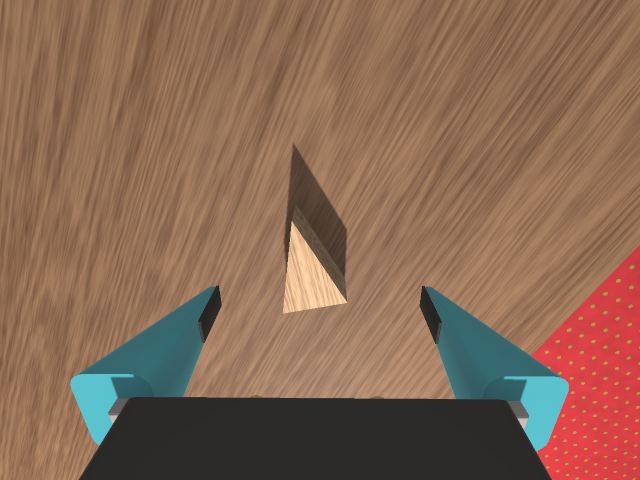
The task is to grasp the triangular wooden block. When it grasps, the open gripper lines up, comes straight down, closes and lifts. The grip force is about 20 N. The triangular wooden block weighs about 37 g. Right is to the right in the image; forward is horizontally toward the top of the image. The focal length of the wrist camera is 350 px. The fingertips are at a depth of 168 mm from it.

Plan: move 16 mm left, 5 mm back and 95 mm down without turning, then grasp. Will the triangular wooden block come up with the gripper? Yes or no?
Yes

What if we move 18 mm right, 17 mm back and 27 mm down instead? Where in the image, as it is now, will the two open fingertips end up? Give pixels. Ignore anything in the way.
[268, 293] and [437, 293]

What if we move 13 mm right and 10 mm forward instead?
[245, 277] and [450, 278]

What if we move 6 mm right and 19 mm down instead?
[241, 274] and [422, 275]

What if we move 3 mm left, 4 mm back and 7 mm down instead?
[220, 294] and [410, 295]

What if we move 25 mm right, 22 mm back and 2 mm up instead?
[273, 333] and [465, 334]

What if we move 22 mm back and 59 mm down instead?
[248, 272] and [394, 273]

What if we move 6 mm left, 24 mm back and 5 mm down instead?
[216, 328] and [400, 329]

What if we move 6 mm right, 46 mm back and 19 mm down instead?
[248, 342] and [412, 343]
